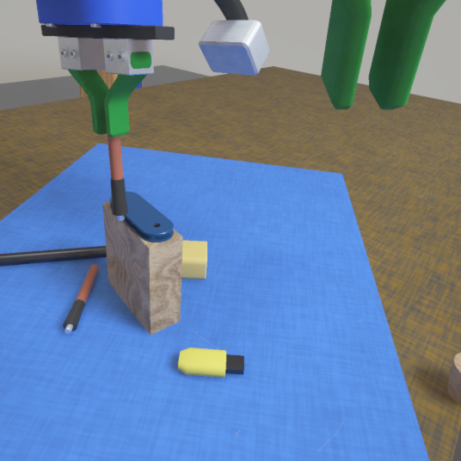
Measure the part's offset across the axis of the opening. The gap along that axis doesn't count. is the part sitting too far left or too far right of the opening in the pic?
too far left
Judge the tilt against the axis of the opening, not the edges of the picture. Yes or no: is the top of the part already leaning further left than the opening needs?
yes
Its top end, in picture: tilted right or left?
left
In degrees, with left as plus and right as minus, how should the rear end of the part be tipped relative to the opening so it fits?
-2°
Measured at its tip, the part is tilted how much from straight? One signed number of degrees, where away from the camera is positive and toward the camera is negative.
-7°
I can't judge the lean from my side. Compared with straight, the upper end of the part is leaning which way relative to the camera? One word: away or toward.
away
